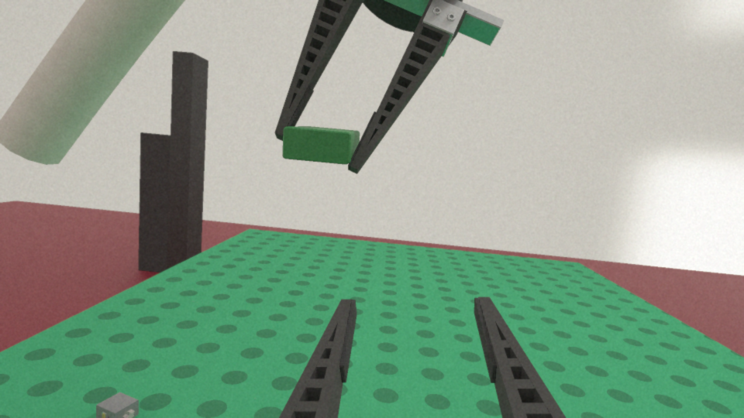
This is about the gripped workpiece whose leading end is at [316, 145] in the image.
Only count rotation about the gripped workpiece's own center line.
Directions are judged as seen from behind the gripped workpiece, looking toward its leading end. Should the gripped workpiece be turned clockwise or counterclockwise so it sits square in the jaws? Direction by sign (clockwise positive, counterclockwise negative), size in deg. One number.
-18.1
